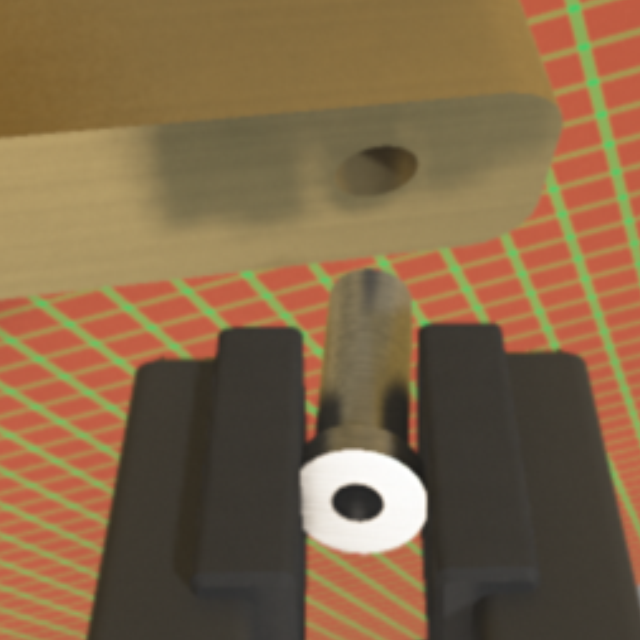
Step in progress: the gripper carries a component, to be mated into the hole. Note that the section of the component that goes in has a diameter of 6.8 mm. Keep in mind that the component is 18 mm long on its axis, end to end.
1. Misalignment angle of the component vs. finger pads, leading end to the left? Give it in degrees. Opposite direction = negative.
-4
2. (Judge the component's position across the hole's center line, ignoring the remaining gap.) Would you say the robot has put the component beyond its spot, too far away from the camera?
Yes
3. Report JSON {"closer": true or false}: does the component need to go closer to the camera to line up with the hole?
{"closer": true}
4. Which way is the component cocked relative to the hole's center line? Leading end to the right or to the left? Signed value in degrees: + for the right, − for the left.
11
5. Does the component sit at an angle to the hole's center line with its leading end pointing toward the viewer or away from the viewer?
away
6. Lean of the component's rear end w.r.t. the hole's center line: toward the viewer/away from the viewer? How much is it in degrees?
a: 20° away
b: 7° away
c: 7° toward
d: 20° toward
d
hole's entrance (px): (376, 171)
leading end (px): (370, 302)
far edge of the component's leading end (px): (374, 335)
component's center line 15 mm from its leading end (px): (360, 468)
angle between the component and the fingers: 5°
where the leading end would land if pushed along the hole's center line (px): (354, 217)
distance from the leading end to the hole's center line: 7 mm
